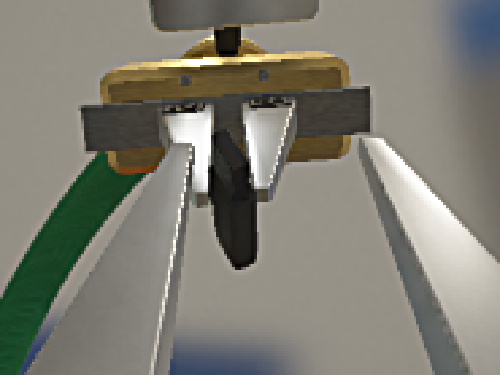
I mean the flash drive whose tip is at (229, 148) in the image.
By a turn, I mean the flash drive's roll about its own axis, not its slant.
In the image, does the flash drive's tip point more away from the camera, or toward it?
Toward
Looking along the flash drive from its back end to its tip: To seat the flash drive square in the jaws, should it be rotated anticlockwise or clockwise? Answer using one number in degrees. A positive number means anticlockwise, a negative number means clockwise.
23
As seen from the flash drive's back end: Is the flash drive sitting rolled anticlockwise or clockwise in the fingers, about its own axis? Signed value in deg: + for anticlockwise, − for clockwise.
-23
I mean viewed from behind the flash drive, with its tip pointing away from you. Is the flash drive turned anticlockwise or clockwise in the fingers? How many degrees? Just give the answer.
Clockwise, 23°
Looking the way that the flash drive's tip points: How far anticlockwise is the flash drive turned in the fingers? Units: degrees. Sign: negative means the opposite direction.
-23
